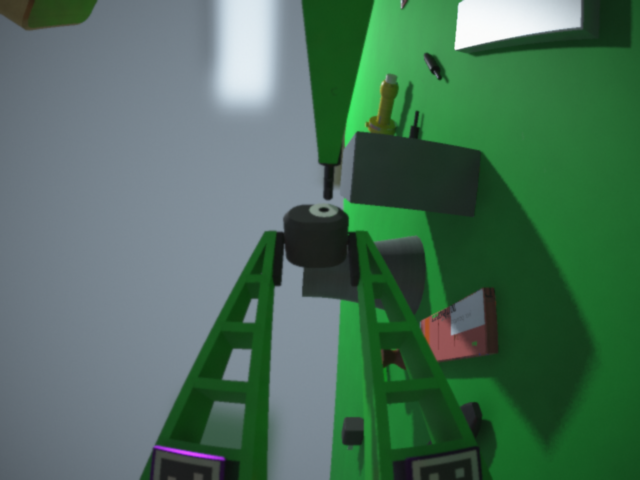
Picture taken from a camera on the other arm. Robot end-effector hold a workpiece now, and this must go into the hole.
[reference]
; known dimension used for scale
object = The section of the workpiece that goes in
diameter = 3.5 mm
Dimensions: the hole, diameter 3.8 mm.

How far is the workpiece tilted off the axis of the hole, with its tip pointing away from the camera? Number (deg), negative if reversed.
2.4

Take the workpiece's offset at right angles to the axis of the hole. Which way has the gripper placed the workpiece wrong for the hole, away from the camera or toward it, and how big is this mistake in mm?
Away from the camera, 8 mm.

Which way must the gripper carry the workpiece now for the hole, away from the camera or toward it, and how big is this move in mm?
Toward the camera, 8 mm.

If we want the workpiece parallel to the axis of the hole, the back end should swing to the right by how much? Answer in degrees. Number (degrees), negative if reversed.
-1.6

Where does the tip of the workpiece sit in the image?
[327, 198]

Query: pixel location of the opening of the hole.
[323, 209]

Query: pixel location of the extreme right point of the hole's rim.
[329, 209]

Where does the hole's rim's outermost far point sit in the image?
[324, 207]

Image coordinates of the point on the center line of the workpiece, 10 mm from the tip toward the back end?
[329, 173]

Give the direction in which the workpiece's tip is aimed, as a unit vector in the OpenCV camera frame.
[-0.03, 0.80, 0.60]

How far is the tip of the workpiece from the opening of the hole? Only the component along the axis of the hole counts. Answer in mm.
0 mm

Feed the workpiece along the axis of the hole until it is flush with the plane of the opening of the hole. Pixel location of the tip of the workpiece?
[327, 199]
